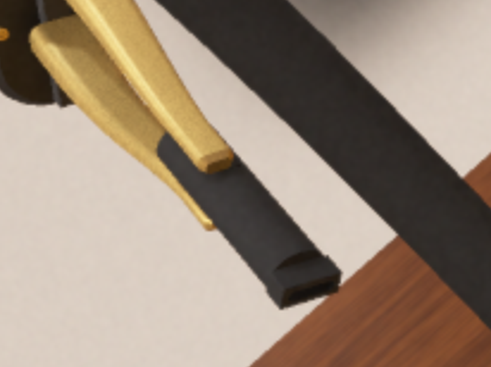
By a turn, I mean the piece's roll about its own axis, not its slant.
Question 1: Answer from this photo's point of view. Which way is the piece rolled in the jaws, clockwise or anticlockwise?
Clockwise
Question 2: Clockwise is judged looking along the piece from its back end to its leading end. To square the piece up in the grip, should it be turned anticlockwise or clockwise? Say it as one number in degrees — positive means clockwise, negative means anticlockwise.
9
